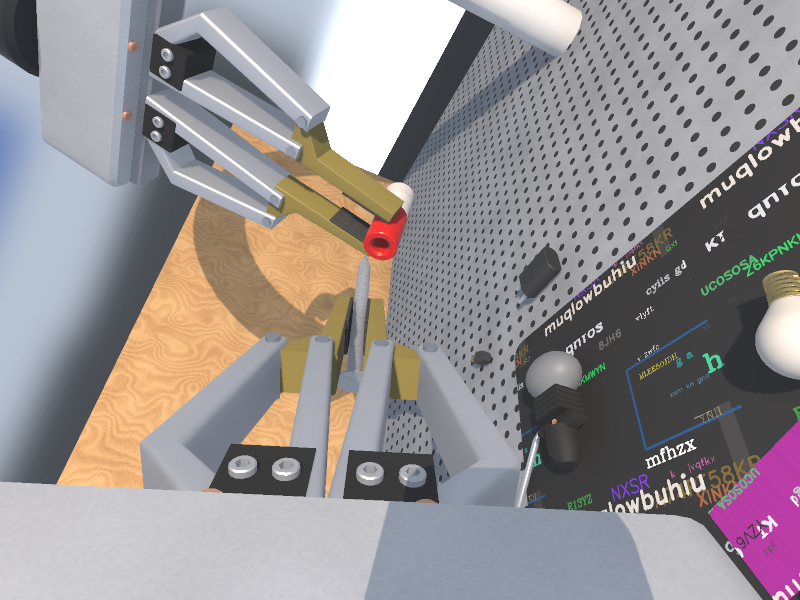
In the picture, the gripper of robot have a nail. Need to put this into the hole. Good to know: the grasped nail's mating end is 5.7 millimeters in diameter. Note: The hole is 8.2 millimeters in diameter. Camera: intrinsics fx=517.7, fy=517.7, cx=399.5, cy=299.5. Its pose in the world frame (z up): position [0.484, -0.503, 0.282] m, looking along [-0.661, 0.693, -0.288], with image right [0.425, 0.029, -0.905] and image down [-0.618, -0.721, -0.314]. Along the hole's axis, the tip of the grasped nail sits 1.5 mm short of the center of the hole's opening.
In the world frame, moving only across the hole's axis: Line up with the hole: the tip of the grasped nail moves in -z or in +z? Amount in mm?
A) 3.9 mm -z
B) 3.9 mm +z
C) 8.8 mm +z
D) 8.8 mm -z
A

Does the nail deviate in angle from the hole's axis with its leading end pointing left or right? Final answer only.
left

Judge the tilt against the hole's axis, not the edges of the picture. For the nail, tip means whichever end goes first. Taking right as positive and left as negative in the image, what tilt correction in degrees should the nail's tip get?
11°

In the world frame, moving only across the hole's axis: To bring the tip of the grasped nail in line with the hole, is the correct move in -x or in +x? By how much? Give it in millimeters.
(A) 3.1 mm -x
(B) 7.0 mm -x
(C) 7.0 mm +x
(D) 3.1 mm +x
C

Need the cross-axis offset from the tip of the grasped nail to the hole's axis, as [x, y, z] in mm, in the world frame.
[7.0, -0.7, -3.9]

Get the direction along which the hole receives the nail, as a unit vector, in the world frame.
[0.00, 0.98, -0.18]

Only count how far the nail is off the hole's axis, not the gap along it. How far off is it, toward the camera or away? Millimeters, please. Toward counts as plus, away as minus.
-6.5 mm

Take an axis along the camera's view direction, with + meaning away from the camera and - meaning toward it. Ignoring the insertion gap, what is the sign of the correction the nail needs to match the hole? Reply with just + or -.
-

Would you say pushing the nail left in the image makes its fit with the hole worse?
Yes

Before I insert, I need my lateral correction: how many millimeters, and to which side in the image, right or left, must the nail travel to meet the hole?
4.7 mm, right
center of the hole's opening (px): [380, 246]
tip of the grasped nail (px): [365, 255]
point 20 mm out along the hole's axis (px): [369, 274]
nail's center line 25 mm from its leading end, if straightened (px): [351, 290]
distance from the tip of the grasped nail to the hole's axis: 8.0 mm
